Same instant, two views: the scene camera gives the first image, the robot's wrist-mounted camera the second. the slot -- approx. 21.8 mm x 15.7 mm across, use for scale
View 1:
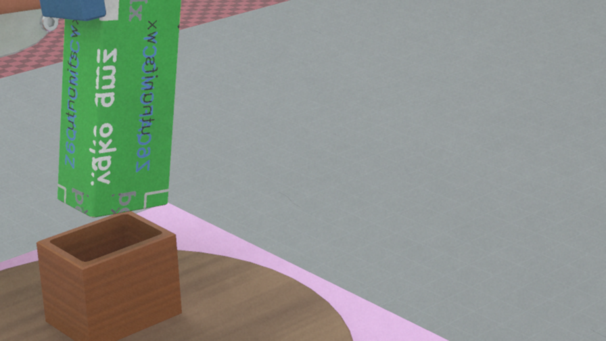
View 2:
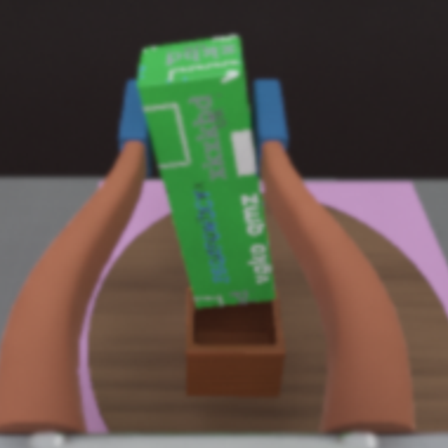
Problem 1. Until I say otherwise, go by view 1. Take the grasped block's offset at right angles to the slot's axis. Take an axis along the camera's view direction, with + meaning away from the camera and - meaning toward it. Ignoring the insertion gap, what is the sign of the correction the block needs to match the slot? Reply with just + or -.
+
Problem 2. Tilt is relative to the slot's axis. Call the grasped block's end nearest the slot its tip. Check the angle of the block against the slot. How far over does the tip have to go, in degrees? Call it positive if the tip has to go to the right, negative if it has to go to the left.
+8°
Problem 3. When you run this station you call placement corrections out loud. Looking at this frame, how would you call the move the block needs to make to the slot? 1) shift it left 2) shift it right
1
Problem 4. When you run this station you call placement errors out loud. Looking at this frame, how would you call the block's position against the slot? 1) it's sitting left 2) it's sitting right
2
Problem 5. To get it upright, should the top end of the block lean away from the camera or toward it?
toward
